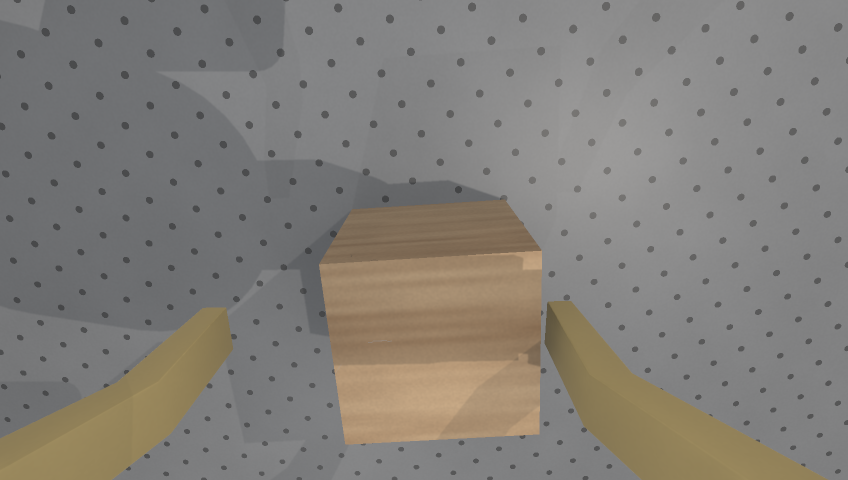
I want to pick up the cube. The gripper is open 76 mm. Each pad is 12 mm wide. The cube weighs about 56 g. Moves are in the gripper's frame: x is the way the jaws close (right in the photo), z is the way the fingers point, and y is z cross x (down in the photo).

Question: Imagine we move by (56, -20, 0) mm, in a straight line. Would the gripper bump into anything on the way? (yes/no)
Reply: yes

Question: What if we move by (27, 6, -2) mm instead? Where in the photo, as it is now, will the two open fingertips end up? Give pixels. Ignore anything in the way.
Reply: (342, 352) and (660, 347)
